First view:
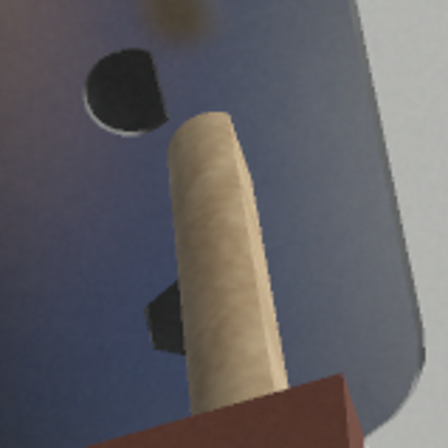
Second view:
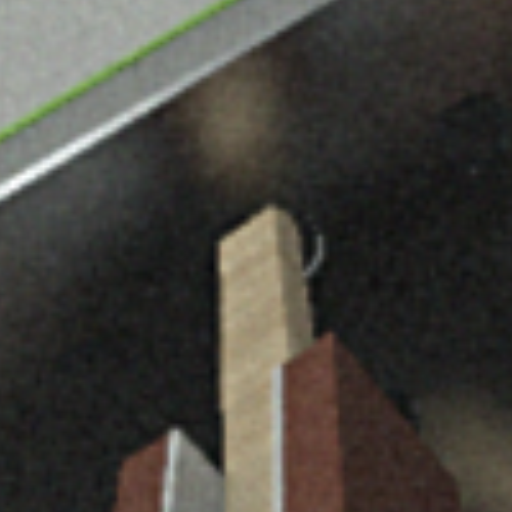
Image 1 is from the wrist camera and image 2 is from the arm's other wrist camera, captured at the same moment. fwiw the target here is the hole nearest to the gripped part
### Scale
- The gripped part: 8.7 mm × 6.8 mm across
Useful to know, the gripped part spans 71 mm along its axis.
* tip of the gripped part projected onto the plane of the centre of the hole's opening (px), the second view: (254, 200)
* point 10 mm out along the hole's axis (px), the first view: (138, 137)
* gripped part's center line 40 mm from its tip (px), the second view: (272, 389)
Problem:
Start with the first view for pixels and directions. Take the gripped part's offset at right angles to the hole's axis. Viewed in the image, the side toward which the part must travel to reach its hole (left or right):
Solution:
Left
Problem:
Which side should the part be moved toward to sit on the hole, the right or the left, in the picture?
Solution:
left
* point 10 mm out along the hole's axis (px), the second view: (287, 271)
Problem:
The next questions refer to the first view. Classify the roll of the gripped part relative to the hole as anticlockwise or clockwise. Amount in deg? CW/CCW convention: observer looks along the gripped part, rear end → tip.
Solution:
anticlockwise, 6°
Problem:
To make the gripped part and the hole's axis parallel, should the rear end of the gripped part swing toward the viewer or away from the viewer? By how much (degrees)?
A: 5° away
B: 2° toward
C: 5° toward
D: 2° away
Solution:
D
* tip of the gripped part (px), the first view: (214, 154)
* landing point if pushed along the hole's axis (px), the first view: (198, 77)
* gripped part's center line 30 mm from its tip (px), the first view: (238, 324)
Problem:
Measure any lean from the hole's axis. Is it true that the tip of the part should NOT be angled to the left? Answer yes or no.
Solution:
no
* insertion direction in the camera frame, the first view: [-0.13, -0.32, 0.94]
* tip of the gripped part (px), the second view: (259, 241)
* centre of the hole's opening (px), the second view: (282, 245)
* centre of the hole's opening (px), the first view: (132, 92)
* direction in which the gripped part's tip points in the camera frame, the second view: [-0.06, -0.14, 0.99]
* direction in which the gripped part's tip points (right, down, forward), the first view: [-0.10, -0.30, 0.95]
